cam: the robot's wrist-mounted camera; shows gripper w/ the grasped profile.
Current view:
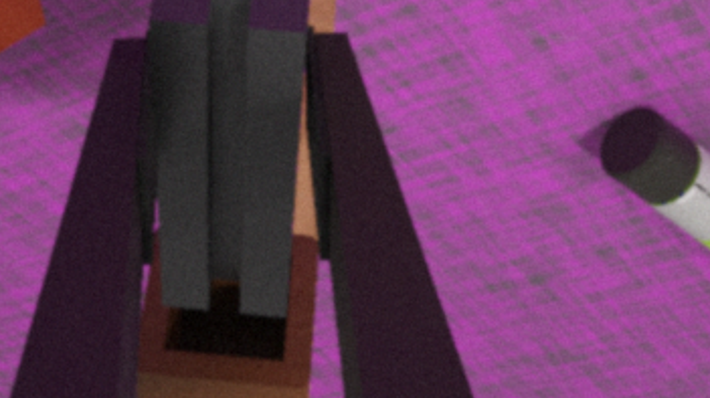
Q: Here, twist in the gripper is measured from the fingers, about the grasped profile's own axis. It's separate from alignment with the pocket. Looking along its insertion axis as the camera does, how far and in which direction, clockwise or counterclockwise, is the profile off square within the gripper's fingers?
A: It's 7° clockwise off square in the fingers.
